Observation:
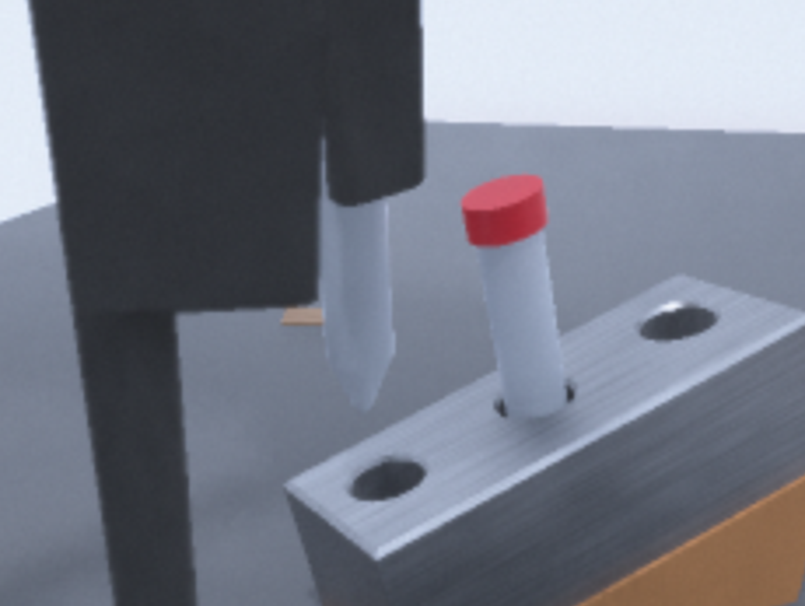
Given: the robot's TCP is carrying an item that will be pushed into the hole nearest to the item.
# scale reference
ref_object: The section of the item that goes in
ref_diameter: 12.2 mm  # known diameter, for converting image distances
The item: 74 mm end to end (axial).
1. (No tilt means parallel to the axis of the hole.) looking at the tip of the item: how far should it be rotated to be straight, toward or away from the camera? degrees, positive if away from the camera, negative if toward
-5.2°

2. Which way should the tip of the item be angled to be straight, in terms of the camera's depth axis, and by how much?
Toward the camera, 5.2°

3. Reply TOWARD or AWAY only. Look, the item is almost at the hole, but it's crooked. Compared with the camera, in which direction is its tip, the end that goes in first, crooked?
AWAY

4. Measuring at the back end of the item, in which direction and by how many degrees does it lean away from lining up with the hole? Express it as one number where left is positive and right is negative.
-9.8°

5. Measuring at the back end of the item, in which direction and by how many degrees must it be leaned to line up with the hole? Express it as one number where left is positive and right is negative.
+9.8°

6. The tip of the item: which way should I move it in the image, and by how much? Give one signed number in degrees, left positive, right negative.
-9.8°
